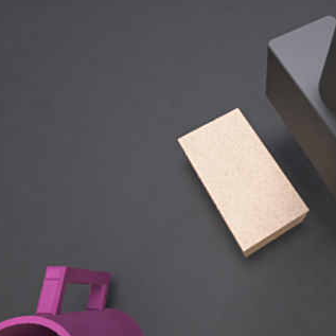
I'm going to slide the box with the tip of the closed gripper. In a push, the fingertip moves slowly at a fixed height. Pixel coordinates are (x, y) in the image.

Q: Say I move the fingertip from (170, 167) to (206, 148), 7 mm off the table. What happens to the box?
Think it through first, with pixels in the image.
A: In the image, it goes mostly right.
The center of mass is at (241, 181). Projected to the push's height, it's at (242, 186).
The push's line passes above the center of mass.
Pushing right, above the center of mass, turns it clockwise.
Answer: It slides, and turns clockwise by about 20° (seen from above).
